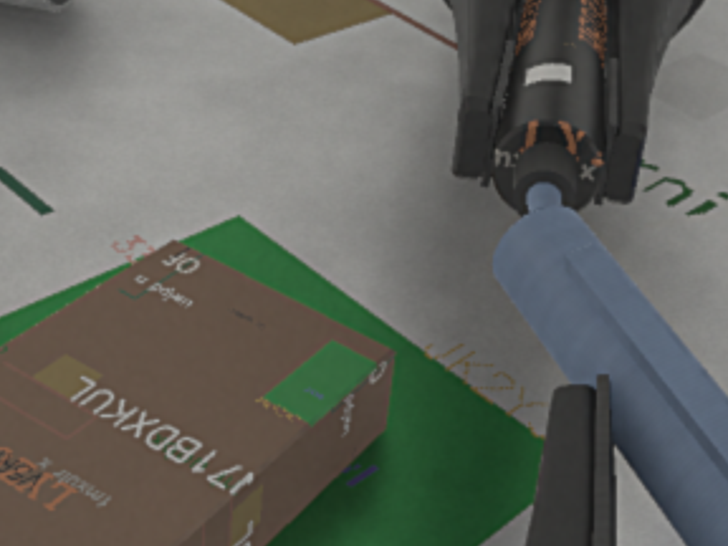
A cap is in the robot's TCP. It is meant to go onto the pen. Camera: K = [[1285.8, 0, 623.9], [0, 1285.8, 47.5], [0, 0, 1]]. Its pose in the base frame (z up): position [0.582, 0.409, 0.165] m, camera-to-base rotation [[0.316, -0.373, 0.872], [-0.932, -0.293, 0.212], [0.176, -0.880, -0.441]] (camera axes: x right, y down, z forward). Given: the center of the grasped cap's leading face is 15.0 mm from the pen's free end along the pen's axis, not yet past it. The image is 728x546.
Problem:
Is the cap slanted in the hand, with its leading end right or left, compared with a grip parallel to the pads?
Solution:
left
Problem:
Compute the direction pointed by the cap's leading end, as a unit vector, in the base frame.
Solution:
[0.63, 0.78, 0.05]
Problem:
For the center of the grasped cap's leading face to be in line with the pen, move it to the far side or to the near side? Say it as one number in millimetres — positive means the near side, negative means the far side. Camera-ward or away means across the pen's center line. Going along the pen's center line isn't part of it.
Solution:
-4.1
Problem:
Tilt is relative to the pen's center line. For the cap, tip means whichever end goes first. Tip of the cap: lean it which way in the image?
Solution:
Right
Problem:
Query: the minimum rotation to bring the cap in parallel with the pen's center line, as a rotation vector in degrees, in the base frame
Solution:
[-6, 7, -33]
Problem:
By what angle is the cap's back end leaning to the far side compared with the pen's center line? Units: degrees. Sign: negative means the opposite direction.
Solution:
11
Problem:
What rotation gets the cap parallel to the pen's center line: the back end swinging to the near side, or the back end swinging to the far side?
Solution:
near side
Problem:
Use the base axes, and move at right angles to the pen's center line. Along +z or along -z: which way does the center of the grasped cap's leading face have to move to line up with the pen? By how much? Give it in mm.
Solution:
-z, 4.1 mm
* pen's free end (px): (541, 217)
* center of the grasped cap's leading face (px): (537, 246)
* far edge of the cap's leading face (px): (528, 286)
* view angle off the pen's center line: 28°
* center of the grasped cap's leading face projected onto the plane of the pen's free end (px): (544, 189)
